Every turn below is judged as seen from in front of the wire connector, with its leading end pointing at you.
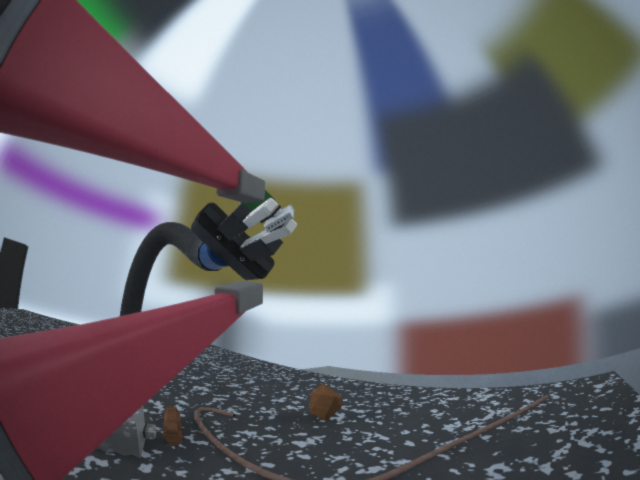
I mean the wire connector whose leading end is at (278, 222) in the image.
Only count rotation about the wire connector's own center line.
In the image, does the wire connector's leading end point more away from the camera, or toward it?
toward

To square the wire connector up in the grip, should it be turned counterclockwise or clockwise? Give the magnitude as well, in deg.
counterclockwise, 13°

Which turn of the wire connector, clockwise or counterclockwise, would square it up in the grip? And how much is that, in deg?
counterclockwise, 13°
